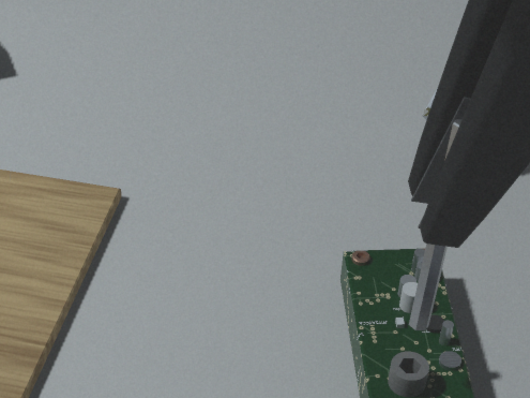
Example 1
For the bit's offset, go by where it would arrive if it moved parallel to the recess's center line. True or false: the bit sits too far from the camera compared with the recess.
True

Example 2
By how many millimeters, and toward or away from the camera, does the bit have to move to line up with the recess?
0.7 mm toward the camera.

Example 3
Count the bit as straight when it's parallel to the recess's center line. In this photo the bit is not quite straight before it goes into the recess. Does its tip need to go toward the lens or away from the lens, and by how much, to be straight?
Away from the lens, 10°
